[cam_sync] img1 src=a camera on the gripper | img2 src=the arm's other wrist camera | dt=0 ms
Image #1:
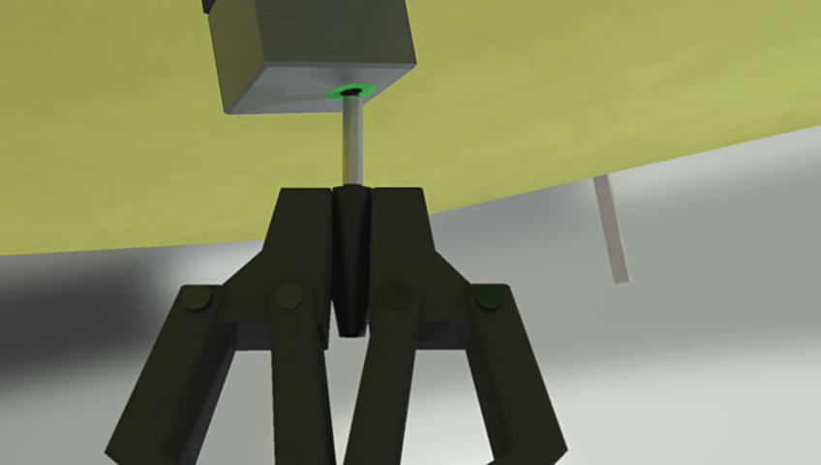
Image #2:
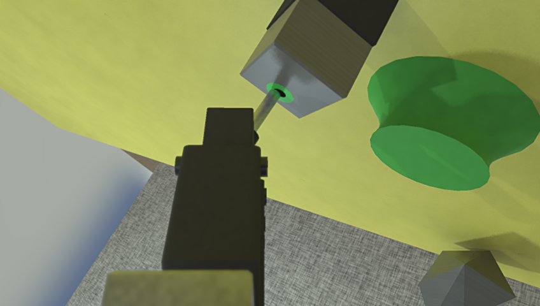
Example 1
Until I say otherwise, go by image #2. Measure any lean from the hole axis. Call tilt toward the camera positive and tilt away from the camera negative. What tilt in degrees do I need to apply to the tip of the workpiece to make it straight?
+10°

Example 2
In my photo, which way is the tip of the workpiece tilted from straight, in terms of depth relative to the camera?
Away from the camera

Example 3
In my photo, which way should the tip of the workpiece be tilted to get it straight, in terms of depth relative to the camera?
Toward the camera

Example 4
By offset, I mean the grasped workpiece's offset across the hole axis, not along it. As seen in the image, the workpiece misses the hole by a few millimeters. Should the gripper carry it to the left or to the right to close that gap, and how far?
To the right, 1 mm

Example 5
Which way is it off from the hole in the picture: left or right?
Left

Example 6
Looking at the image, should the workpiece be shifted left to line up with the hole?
No

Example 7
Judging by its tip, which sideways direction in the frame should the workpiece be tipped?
Left

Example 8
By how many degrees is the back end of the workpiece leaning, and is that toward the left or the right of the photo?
3°, toward the left.
